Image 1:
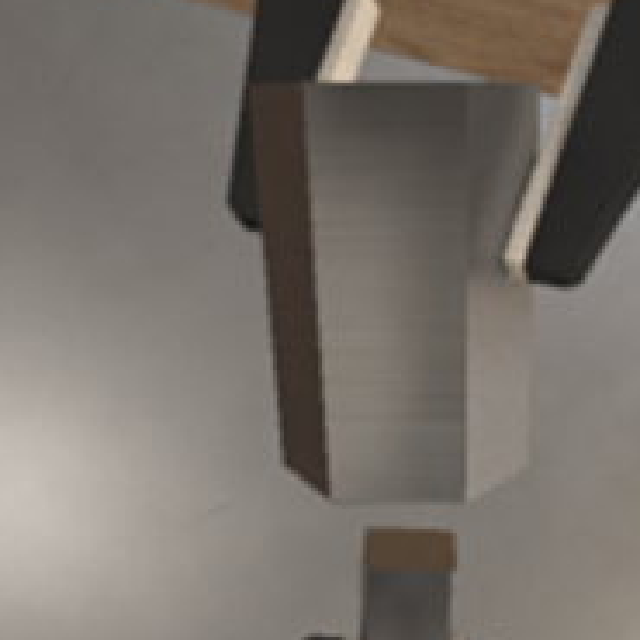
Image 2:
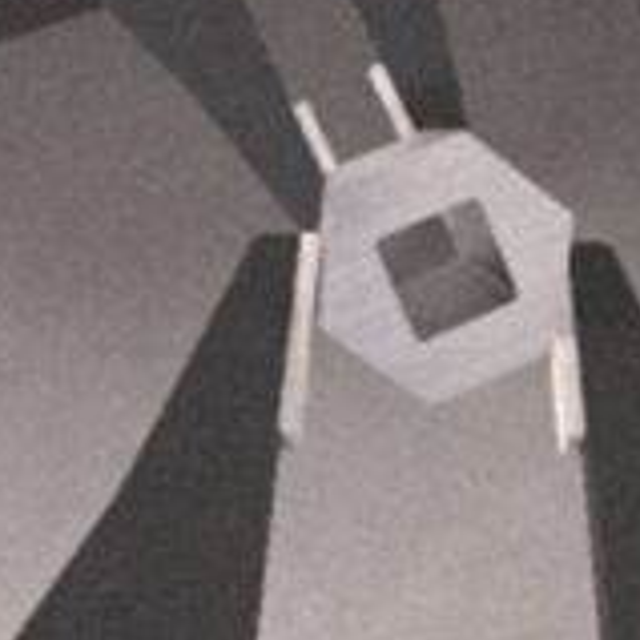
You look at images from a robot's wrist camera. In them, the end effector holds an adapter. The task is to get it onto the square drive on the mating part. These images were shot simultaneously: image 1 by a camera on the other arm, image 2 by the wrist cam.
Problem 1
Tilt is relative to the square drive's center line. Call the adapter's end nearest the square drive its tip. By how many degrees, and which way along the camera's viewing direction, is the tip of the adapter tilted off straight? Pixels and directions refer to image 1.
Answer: 4° toward the camera
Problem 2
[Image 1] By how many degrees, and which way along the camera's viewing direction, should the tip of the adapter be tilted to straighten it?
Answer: 4° away from the camera
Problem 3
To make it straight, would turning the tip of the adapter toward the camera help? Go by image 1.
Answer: No
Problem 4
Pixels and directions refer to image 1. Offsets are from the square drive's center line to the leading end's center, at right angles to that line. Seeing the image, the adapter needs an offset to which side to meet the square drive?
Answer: The right
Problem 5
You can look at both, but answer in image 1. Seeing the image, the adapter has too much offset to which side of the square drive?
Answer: The left
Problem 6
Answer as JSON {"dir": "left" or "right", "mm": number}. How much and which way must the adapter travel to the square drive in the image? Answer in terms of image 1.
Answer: {"dir": "right", "mm": 1.1}
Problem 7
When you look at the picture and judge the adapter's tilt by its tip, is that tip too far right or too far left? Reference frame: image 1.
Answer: The tip is too far right.
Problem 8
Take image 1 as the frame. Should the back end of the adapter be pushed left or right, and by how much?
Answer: Right, 4°
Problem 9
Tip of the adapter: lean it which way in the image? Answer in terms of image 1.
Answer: Left
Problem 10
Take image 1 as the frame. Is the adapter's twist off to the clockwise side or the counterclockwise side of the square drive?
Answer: clockwise
